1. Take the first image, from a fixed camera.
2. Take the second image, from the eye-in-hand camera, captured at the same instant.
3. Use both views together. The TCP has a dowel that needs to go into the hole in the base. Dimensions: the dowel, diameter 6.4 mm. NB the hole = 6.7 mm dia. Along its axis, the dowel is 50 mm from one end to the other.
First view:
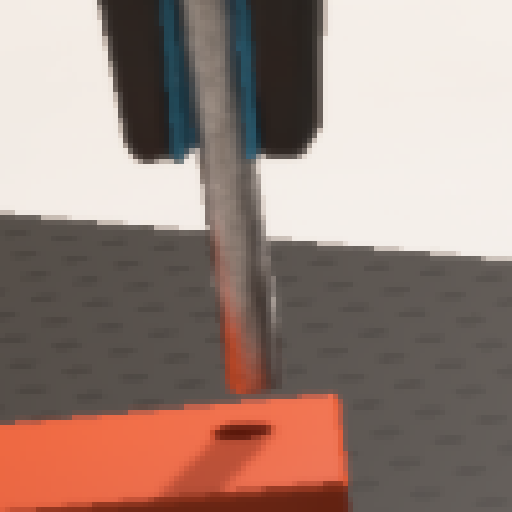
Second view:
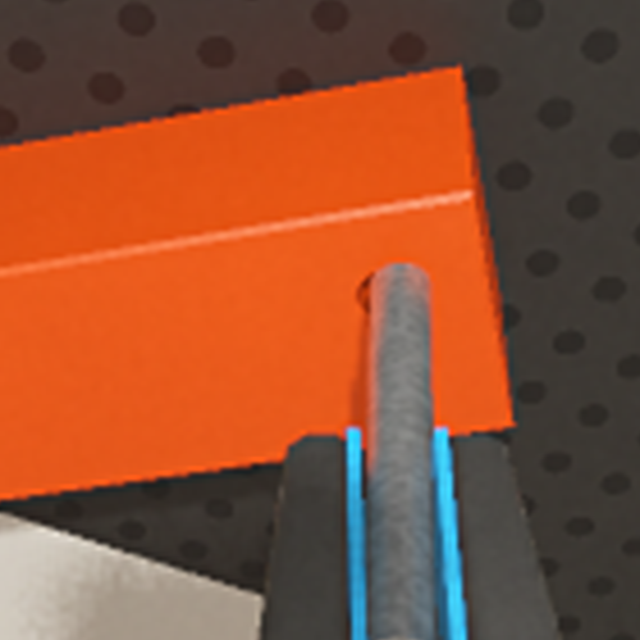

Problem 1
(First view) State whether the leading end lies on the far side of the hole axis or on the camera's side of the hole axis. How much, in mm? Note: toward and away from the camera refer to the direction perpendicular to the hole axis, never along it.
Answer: far side, 4 mm
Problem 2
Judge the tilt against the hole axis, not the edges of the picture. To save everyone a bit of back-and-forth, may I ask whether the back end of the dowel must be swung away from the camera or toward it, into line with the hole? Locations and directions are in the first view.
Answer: Away
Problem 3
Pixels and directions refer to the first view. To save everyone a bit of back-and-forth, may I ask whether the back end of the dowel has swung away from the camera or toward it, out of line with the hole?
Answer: Toward
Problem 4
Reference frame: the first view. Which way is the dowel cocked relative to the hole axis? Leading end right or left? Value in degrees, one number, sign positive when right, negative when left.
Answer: 2
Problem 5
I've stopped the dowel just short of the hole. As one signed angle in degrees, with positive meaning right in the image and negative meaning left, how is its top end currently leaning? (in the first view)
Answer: -2°
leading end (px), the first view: (256, 384)
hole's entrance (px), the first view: (241, 430)
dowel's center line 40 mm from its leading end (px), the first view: (210, 27)
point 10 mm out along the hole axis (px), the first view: (233, 342)
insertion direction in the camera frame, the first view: [0.10, 0.94, 0.34]
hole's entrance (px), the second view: (387, 296)
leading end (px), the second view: (400, 286)
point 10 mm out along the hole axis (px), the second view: (389, 356)
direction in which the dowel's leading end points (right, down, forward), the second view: [0.04, -0.74, 0.68]
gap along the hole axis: 4 mm
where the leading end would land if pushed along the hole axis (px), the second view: (400, 264)
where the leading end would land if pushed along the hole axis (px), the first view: (259, 418)
